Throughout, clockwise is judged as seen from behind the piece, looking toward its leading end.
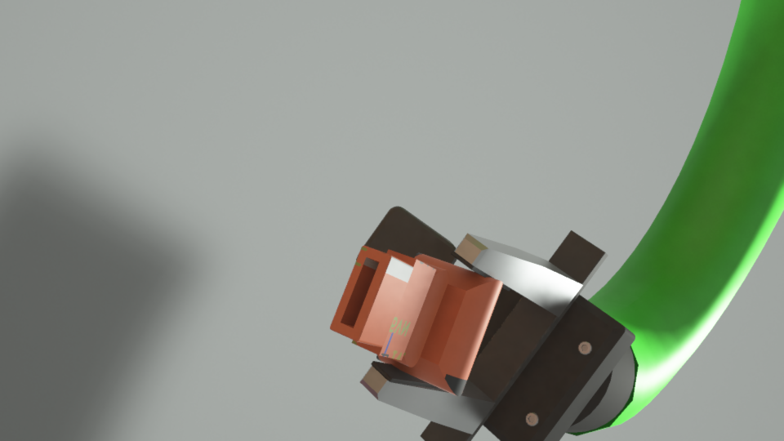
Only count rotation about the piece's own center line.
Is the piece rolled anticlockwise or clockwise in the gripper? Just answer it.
Clockwise

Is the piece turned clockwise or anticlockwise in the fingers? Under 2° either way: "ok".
Clockwise
